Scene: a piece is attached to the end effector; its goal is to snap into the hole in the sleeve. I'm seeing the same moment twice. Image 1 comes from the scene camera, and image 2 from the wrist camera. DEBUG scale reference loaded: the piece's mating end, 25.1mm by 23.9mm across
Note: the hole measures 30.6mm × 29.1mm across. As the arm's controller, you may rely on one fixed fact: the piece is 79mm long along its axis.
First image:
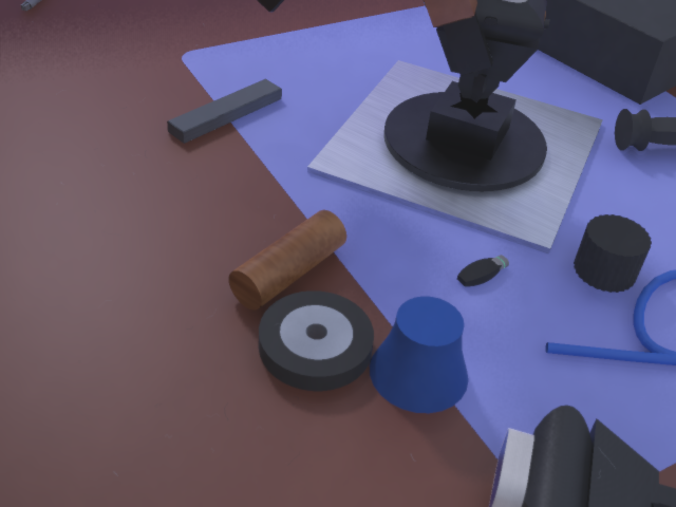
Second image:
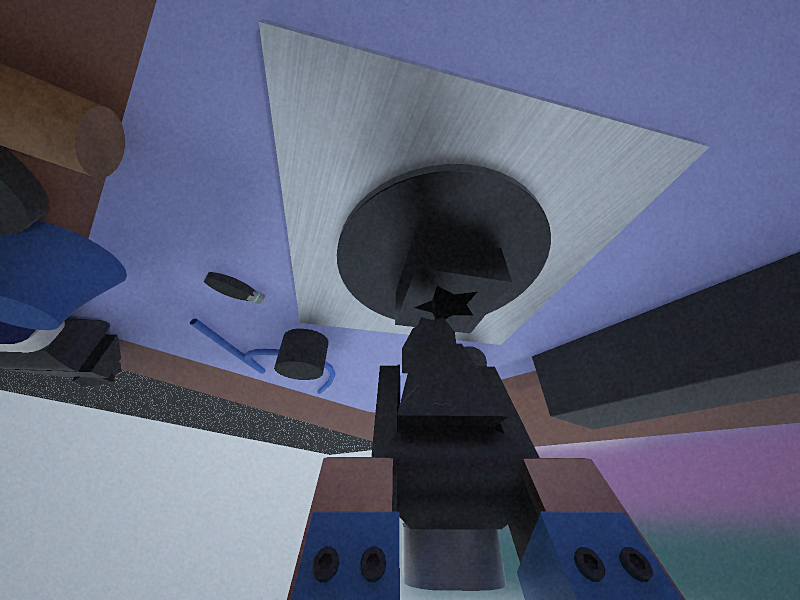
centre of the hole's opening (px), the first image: (474, 105)
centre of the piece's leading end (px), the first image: (474, 95)
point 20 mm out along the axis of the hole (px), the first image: (480, 77)
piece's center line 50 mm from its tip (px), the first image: (491, 20)
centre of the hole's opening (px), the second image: (447, 305)
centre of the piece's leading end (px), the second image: (430, 325)
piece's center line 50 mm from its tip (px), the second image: (439, 453)
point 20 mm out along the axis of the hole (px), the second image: (452, 343)
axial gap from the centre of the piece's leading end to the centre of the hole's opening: 11.8 mm
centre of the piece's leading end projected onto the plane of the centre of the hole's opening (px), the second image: (428, 303)
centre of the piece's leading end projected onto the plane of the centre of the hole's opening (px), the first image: (470, 112)
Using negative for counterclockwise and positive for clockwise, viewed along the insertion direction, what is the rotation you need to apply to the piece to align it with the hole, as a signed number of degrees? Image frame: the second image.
+11°
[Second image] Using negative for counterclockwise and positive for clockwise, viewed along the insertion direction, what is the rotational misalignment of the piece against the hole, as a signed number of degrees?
-11°
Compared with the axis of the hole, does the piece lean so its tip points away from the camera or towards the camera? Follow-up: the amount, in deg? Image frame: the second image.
towards, 1°
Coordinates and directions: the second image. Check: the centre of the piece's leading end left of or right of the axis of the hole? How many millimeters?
left, 8.5 mm
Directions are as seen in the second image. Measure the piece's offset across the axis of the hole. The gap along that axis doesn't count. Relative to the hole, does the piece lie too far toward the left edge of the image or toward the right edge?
It lies too far toward the left edge.
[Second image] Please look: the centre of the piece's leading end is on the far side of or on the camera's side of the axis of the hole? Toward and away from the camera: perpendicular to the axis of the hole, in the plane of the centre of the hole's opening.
camera's side
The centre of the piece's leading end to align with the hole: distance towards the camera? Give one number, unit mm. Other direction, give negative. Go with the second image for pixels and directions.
-3.0
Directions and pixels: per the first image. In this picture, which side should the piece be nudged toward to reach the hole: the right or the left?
It should be nudged toward the right.
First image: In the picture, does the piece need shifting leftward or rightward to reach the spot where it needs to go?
It needs shifting rightward.
